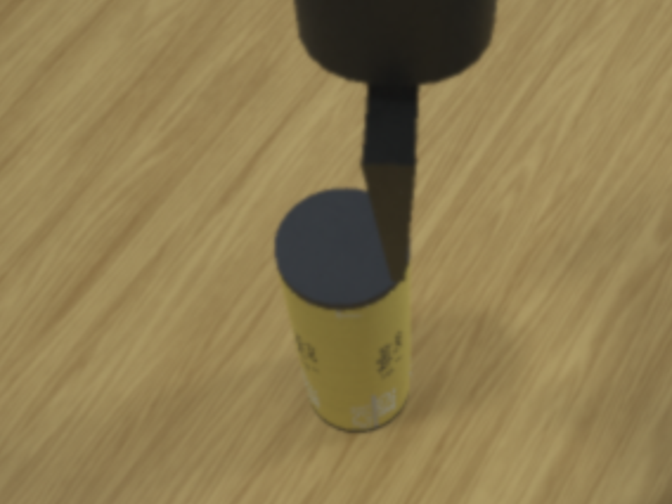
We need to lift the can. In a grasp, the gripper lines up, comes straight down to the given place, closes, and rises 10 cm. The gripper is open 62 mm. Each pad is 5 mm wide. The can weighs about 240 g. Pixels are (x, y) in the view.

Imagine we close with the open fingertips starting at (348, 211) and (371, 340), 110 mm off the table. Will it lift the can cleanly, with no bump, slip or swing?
Yes
